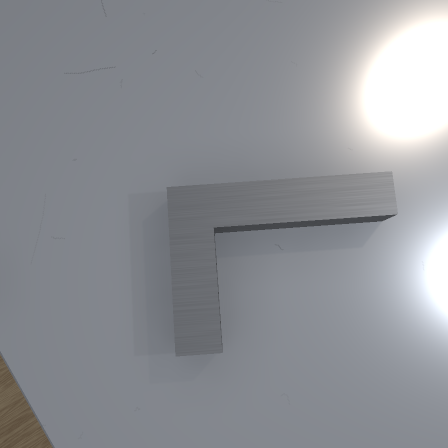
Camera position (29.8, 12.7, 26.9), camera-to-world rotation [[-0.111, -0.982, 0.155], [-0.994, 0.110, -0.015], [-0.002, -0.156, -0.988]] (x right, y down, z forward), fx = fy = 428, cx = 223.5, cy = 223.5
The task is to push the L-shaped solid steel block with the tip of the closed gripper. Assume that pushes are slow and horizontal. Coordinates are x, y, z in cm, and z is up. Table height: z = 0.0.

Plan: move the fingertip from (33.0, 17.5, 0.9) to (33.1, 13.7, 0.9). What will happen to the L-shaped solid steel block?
It slides along with almost no turn.
